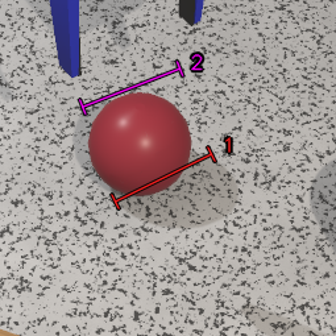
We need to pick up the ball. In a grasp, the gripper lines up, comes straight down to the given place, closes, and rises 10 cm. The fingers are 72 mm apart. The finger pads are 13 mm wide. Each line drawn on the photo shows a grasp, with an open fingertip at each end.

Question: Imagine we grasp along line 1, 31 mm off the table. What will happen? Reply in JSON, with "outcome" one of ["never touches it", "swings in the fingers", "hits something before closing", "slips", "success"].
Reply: {"outcome": "slips"}
